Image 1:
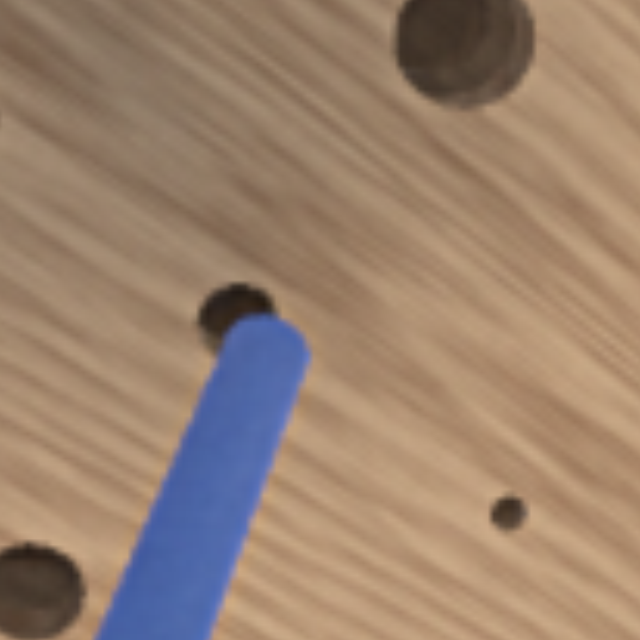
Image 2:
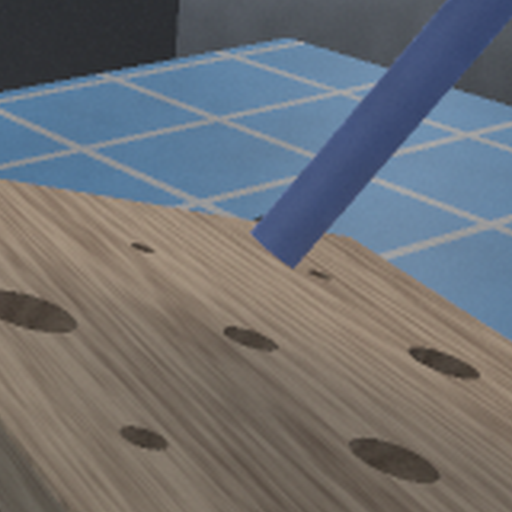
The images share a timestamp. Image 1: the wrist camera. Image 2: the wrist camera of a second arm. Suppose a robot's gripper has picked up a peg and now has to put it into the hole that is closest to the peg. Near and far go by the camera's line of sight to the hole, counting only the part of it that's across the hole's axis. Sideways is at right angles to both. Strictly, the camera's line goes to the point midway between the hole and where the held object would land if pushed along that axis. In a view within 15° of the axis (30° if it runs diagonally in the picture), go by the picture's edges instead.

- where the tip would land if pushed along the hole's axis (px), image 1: (250, 313)
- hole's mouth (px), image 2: (250, 338)
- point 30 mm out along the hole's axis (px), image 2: (329, 124)
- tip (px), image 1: (266, 352)
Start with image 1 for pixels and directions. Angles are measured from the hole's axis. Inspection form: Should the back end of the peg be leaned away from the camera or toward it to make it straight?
The back end should be leaned 6° toward the camera.
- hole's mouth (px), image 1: (238, 322)
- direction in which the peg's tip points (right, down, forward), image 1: [0.20, -0.67, 0.71]
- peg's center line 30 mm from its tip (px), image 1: (188, 549)
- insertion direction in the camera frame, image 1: [-0.11, -0.51, 0.85]
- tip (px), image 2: (272, 250)
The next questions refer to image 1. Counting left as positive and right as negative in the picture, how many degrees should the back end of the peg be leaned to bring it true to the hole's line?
-21°
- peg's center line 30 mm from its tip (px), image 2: (432, 63)
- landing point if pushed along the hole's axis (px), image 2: (240, 336)
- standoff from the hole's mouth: 12.5 mm
